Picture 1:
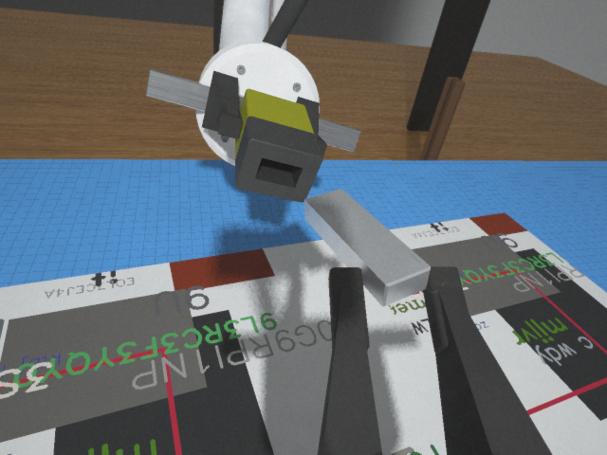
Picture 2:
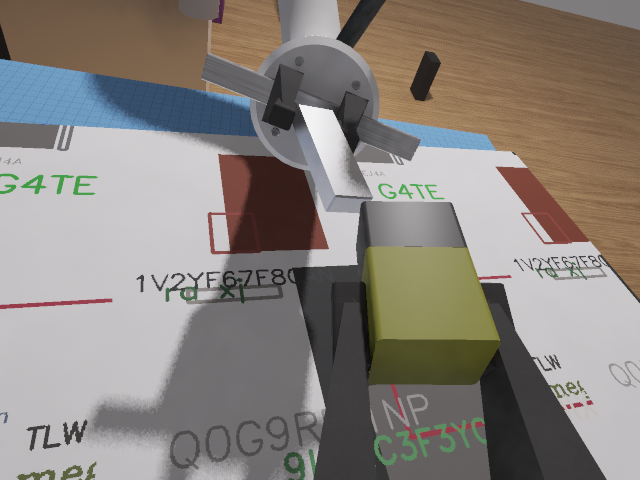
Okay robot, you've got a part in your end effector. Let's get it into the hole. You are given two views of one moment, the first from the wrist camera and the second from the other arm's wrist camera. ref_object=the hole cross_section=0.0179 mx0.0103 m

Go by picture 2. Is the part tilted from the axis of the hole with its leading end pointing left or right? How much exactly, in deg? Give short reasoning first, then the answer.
Leading end at (349, 205)
50 mm back along its center line: (314, 122)
If it were straight, that would be at (344, 136)
The difference has a component of 25.5 px left
At about 2.17 px/mm, that's 25.5 / 2.17 = 11.8 mm
Its tail end leans asin(11.8 / 50) = 14° that way, so its leading end points right
Answer: 14 degrees right
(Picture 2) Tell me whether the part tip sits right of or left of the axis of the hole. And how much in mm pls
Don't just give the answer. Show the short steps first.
Leading end at (349, 205), hole at (401, 226)
Gap along the axis ≈ 13.0 mm
Pushed straight in, it lands at (351, 228)
Its miss has a component of 49.8 px left
Scale that way ≈ 2.78 px/mm
Offset = 49.8 / 2.78 = 17.9 mm
Answer: 17.9 mm left
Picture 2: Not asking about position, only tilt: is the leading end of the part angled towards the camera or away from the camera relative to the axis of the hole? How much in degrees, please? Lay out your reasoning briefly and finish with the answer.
Leading end at (349, 205)
50 mm back along its center line: (314, 122)
If it were straight, that would be at (344, 136)
The difference has a component of 22.0 px towards the camera
At about 1.94 px/mm, that's 22.0 / 1.94 = 11.3 mm
Its tail end leans asin(11.3 / 50) = 13° that way, so its leading end points away from the camera
Answer: 13 degrees away
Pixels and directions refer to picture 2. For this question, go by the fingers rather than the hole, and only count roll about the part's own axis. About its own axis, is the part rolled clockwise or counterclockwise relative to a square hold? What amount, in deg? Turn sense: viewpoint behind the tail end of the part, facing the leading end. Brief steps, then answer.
Across its leading end, its midline runs from (332, 204) to (366, 206)
Square in the fingers, that would run from (331, 205) to (367, 206)
So it's rolled about 2° counterclockwise
Answer: 2 degrees counterclockwise
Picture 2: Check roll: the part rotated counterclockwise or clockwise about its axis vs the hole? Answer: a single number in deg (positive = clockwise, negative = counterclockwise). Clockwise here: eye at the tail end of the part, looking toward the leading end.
-20
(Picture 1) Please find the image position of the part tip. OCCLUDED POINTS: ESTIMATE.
(322, 202)
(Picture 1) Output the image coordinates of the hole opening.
(279, 173)
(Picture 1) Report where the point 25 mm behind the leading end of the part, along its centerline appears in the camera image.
(355, 235)
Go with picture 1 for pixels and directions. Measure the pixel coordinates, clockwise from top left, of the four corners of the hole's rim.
(261, 157), (303, 168), (295, 187), (254, 178)
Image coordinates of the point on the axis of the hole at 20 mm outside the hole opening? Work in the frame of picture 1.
(283, 201)
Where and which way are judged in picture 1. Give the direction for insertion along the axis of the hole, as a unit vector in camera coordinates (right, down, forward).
[-0.13, -0.63, 0.76]
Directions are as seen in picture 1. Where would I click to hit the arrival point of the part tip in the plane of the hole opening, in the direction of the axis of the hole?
(317, 185)
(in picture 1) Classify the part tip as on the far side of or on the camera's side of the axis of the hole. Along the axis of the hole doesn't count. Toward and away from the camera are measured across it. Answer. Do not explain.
far side
